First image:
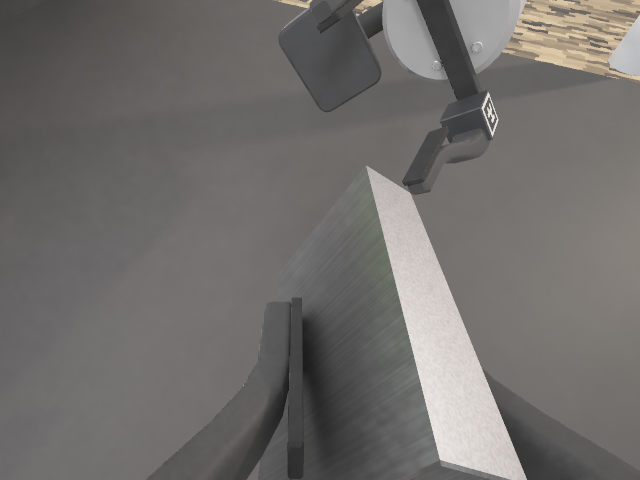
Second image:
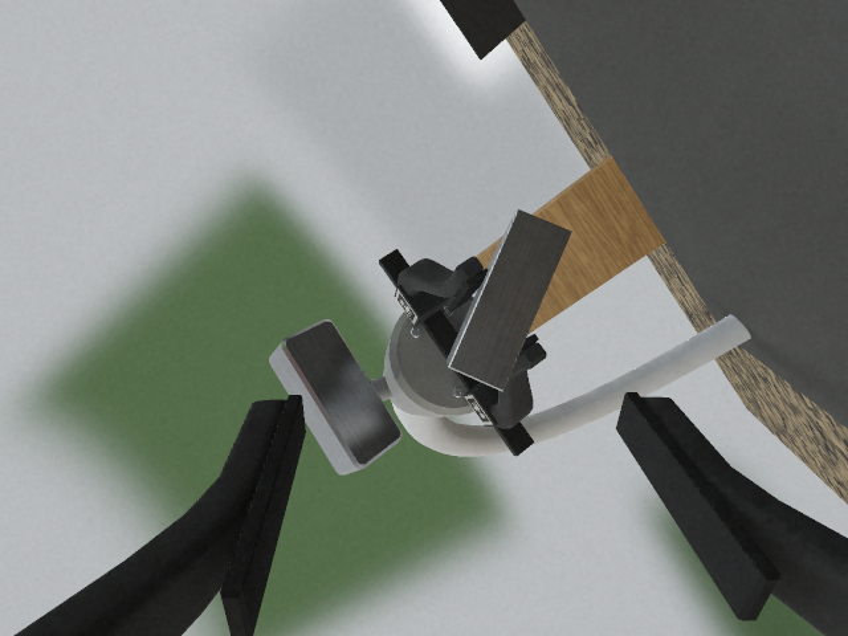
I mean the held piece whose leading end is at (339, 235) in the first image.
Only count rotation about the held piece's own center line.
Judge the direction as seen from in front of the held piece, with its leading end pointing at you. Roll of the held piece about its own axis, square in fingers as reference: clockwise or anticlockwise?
anticlockwise

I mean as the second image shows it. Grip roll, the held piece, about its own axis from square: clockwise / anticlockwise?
anticlockwise

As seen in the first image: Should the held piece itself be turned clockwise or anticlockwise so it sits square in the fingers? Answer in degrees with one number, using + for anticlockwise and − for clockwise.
31
